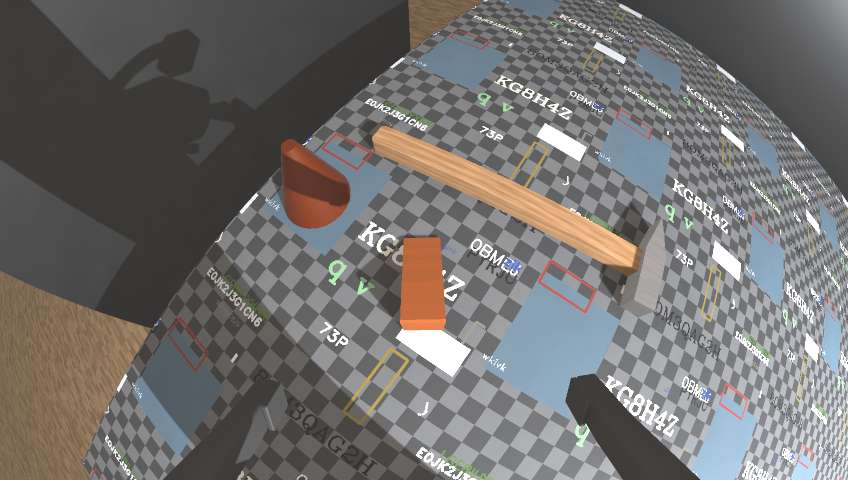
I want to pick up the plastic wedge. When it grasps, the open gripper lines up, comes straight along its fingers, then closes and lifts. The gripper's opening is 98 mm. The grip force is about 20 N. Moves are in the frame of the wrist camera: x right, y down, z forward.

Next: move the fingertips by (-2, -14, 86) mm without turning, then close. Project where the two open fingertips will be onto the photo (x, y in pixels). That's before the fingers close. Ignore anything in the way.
(337, 308) and (505, 306)

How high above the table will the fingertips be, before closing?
41 mm

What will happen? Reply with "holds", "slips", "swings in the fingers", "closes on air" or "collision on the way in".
closes on air

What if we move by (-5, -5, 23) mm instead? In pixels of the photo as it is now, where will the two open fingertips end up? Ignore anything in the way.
(294, 358) and (536, 356)

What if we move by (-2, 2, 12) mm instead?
(292, 383) and (550, 381)

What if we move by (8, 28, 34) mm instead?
(335, 417) and (546, 411)
